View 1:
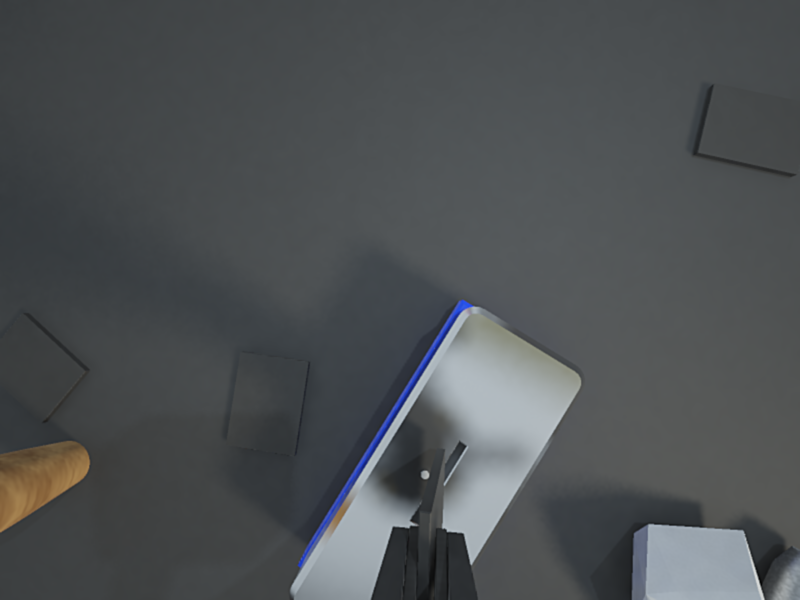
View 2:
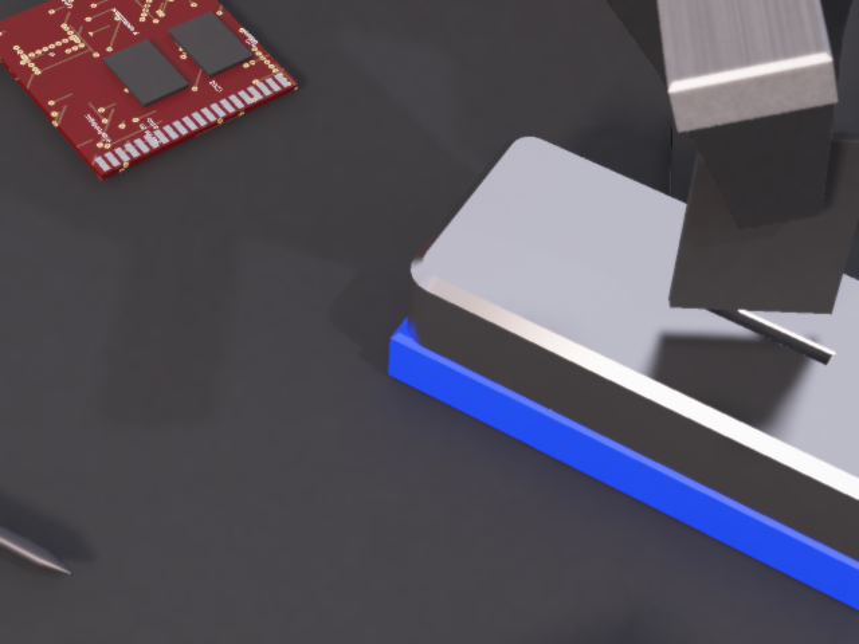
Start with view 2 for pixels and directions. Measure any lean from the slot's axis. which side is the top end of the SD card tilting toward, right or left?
left
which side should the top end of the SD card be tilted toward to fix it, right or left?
right
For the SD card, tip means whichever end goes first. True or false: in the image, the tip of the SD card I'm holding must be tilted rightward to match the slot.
False
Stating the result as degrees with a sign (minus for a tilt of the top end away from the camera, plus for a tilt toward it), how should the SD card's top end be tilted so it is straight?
+7°
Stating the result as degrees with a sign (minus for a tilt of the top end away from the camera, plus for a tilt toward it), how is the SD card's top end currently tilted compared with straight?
-7°
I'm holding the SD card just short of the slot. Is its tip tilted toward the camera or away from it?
Toward the camera.
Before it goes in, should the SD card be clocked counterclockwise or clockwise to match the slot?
clockwise
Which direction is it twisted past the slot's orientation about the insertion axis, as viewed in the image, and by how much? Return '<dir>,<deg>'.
counterclockwise,30
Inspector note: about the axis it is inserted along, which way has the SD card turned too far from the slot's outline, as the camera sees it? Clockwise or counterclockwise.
counterclockwise
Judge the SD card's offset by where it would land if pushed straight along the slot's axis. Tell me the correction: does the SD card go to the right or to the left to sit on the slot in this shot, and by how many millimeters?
To the right, 1.4 millimeters
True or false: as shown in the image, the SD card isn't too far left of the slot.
False
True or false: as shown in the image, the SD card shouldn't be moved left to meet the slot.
True
